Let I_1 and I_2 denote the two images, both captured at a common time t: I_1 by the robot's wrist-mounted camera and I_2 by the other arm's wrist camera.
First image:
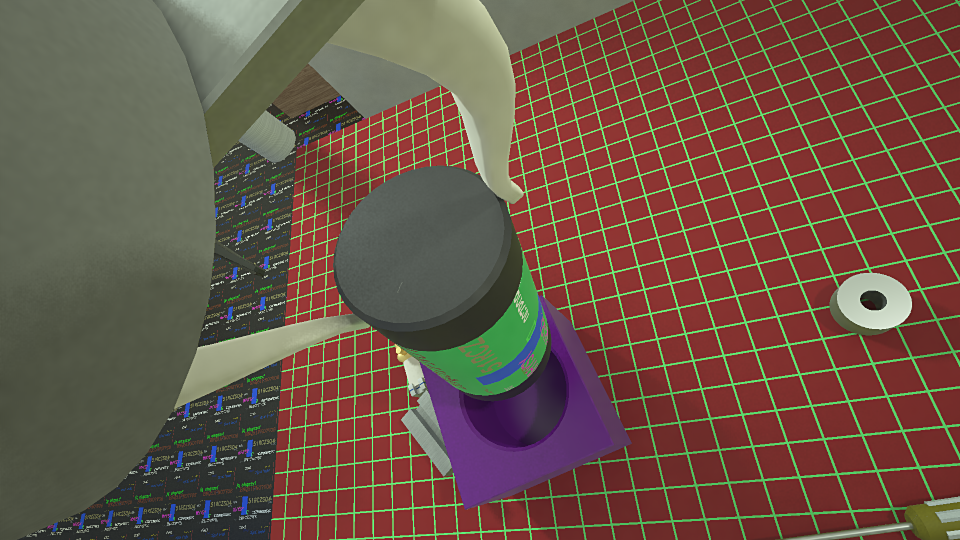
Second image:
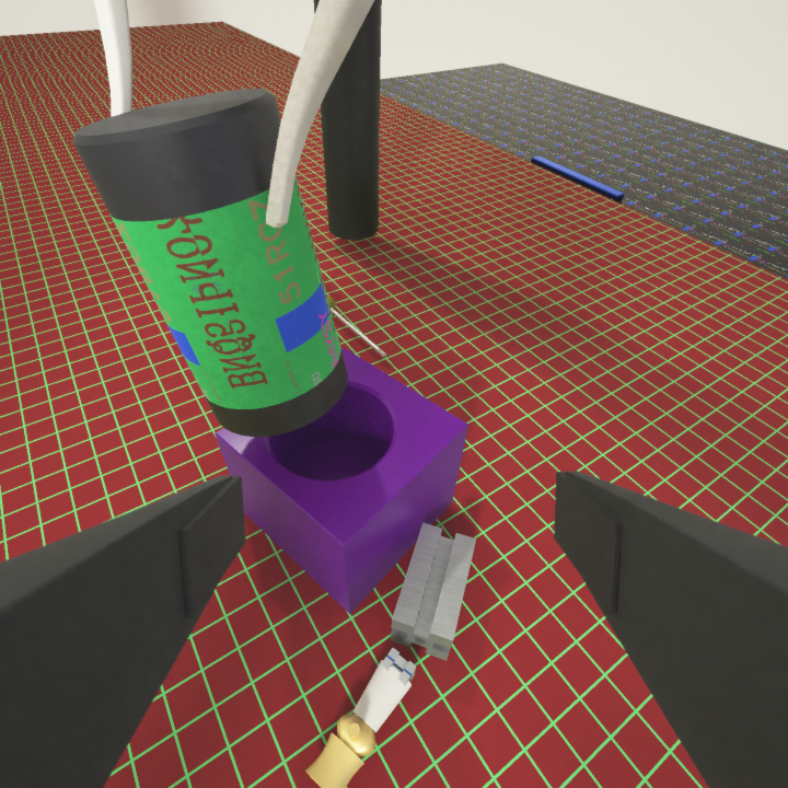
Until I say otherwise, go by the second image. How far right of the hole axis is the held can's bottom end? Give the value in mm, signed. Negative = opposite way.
-21.0
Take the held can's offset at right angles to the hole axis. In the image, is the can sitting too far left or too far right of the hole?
Left
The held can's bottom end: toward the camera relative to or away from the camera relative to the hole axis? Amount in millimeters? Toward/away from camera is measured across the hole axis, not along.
2.5 mm toward
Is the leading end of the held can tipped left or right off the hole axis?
Right
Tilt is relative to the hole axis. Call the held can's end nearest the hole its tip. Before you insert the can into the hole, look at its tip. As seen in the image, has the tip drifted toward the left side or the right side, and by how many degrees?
The right side, 8 degrees
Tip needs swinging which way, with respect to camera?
Away from the camera.
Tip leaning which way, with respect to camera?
Toward the camera.
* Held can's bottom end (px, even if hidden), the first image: (494, 343)
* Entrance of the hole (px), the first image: (511, 388)
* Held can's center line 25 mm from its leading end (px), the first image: (483, 328)
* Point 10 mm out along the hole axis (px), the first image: (505, 387)
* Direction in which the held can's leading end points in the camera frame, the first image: [0.25, 0.44, 0.86]
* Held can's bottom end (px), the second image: (282, 391)
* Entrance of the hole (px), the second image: (331, 425)
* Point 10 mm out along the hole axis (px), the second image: (330, 412)
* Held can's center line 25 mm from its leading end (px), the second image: (265, 347)
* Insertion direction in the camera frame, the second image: [-0.03, 0.70, 0.71]
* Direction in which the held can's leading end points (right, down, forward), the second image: [0.15, 0.76, 0.63]
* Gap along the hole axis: 31.7 mm
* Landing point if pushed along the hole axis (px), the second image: (291, 435)
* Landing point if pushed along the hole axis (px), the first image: (514, 352)
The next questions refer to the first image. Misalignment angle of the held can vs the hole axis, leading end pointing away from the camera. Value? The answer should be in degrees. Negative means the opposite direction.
7
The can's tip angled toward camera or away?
away
